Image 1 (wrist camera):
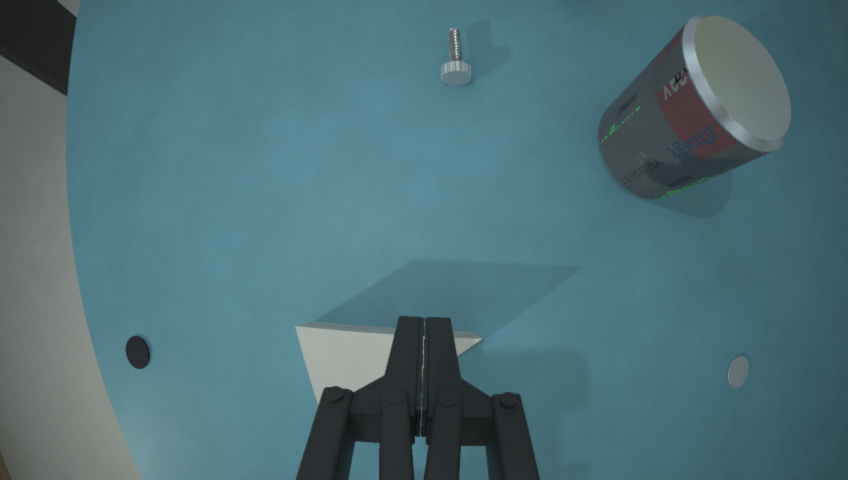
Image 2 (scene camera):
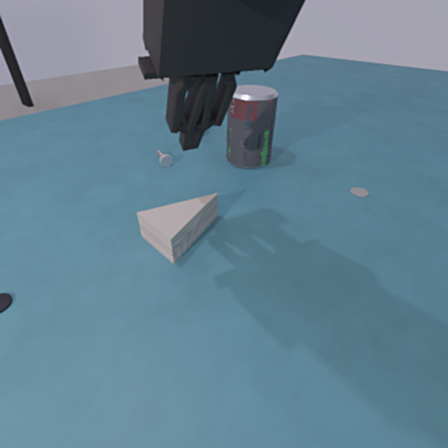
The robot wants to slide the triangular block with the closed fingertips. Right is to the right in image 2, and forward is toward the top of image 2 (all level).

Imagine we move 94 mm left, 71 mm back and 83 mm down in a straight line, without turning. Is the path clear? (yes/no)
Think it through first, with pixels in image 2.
Path of the gripper's tip: [188, 144] to [93, 249]
Height above the table: 94 mm to 12 mm
Nothing is in the way.
Answer: yes
